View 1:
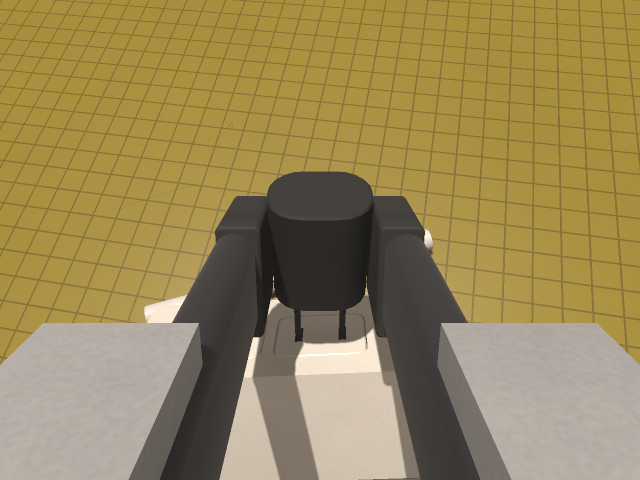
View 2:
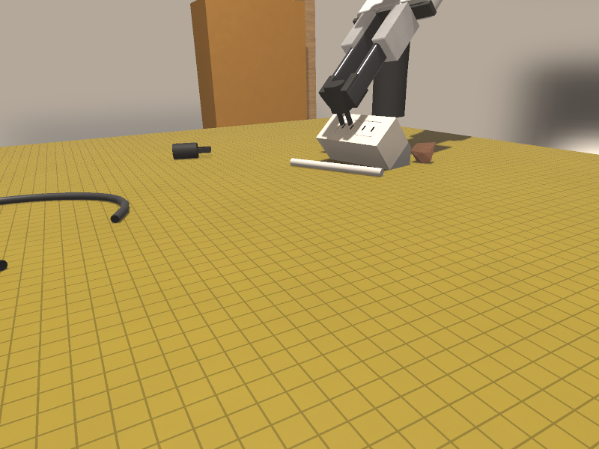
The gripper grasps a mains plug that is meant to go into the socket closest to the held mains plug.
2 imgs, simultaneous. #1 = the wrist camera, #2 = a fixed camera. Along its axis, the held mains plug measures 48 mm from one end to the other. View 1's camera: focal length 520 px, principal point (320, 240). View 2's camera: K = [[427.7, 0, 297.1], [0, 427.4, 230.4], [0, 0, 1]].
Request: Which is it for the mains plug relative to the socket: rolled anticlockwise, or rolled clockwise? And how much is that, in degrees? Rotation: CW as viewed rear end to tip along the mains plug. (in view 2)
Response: Anticlockwise, 1°

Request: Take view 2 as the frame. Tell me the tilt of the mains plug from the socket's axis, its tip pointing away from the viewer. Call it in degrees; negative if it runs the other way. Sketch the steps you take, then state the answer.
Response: If it were straight, the mains plug would be seen about 56° from end-on
It's seen about 71° from end-on
Its rear end leans 71 - 56 = 15° away from the viewer, so its tip points toward the viewer
Answer: -15

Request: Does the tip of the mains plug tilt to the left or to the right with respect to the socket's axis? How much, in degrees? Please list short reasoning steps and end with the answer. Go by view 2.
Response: Tip at (346, 124)
30 mm back along its center line: (338, 99)
If it were straight, that would be at (334, 104)
The difference has a component of 6.0 px to the right
At about 0.94 px/mm, that's 6.0 / 0.94 = 6.4 mm
Its rear end leans asin(6.4 / 30) = 12° that way, so its tip points to the left
Answer: Left, 12°
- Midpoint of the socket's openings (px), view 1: (320, 333)
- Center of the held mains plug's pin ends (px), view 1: (320, 326)
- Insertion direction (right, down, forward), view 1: [0.07, 0.92, 0.39]
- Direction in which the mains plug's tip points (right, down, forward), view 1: [0.00, 0.75, 0.66]
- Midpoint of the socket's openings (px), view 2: (347, 126)
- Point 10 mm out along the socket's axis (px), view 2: (343, 120)
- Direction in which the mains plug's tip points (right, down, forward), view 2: [0.35, 0.79, 0.50]
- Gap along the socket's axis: 2.7 mm
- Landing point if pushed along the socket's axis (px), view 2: (347, 126)
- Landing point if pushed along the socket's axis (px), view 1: (320, 334)
